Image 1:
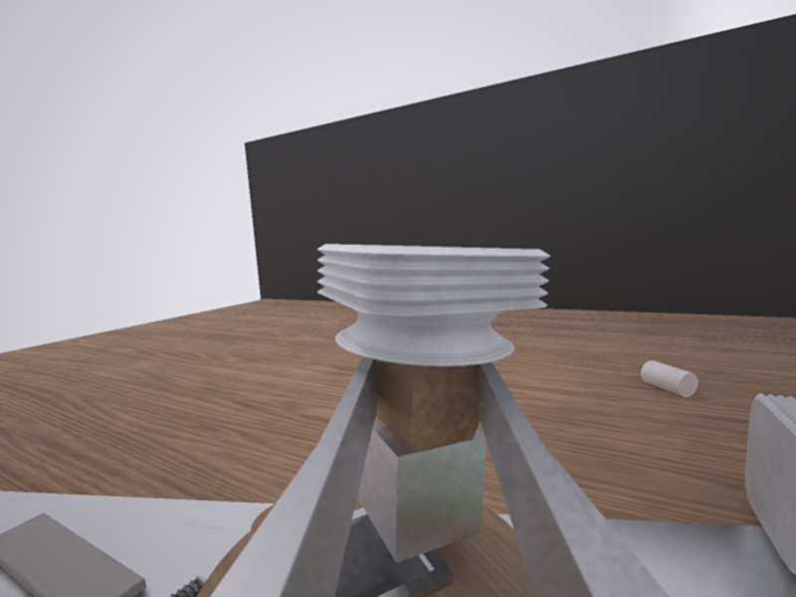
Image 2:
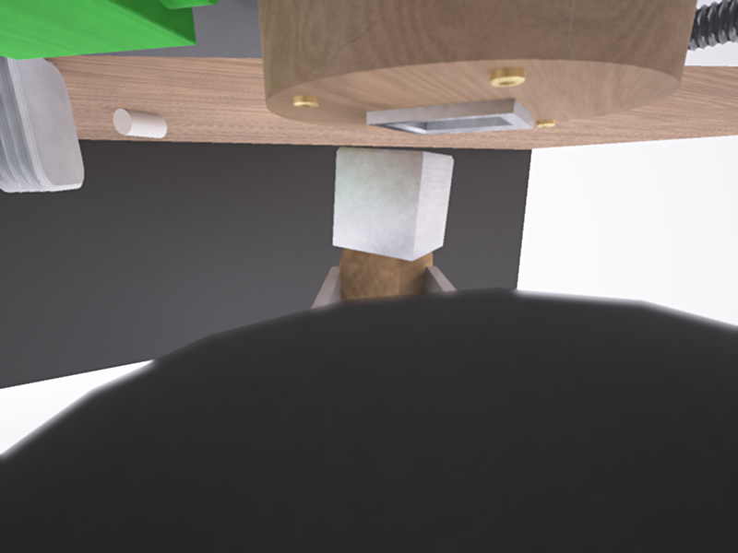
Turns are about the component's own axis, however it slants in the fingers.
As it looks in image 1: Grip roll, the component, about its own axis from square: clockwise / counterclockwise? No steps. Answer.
counterclockwise

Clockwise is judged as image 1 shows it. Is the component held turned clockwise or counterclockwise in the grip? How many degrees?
29° counterclockwise
